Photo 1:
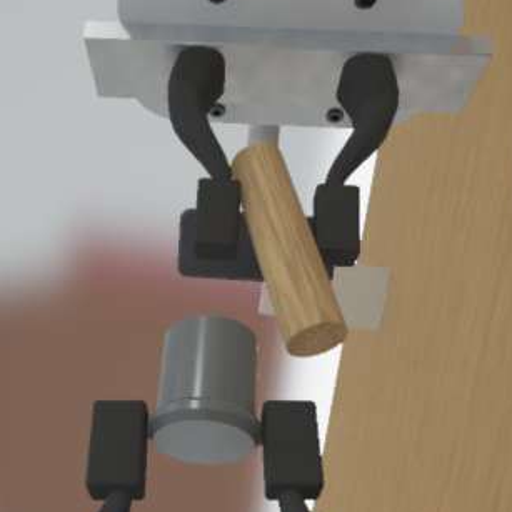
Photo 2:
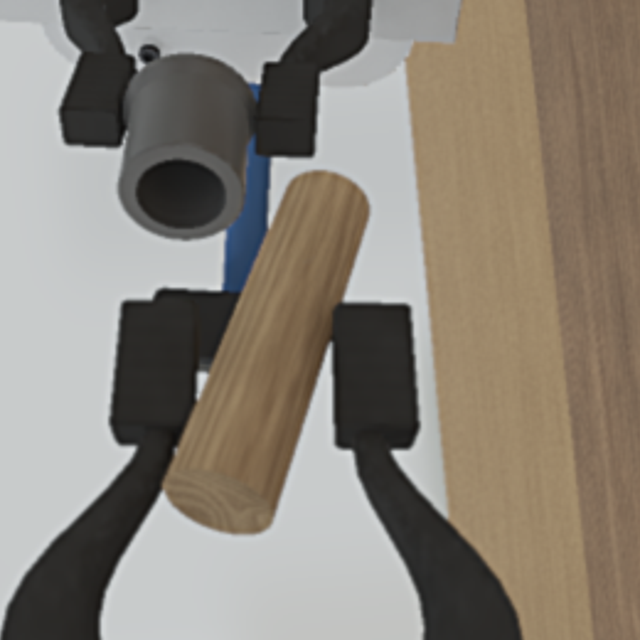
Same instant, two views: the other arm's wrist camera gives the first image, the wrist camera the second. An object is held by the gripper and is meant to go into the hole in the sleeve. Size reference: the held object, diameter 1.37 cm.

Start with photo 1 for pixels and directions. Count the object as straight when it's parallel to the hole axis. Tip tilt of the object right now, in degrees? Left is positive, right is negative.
-15.4°
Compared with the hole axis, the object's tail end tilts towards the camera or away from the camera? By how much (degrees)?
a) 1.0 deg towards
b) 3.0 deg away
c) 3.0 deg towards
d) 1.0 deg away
c
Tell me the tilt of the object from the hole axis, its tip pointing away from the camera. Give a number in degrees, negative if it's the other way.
3.0
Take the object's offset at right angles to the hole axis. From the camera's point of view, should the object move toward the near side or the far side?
Toward the near side.
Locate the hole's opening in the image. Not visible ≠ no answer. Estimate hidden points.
(211, 341)
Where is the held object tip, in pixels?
(317, 340)
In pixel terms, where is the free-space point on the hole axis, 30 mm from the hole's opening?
(219, 237)
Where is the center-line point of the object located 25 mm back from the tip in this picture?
(286, 251)
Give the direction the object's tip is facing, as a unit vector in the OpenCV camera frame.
[0.20, 0.85, -0.48]
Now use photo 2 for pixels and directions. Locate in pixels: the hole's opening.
(181, 195)
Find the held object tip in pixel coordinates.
(326, 204)
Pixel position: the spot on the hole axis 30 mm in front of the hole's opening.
(165, 340)
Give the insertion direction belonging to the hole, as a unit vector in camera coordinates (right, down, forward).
[0.01, -0.70, 0.71]
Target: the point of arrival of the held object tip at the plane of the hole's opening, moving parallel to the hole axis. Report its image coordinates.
(326, 196)
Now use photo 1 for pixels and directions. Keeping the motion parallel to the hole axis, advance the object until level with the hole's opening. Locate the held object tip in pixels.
(317, 348)
